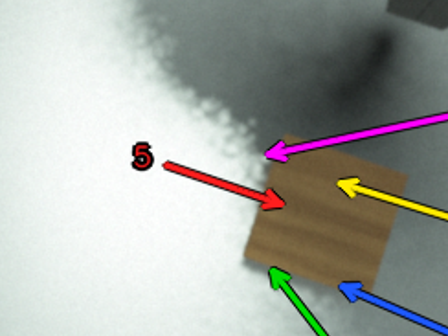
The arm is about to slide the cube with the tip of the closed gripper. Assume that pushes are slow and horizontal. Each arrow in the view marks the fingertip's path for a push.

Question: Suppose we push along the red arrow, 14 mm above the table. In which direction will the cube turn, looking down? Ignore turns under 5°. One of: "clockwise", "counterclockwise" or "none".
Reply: none
